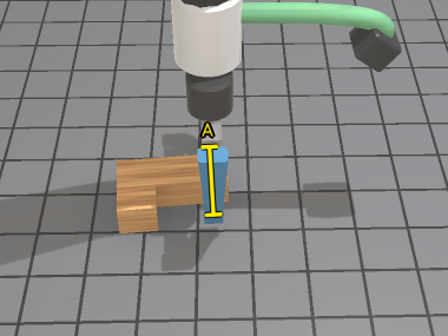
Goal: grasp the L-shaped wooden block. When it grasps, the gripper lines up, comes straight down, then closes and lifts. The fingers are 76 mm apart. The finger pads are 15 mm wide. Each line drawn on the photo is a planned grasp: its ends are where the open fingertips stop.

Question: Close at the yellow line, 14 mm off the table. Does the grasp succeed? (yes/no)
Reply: yes
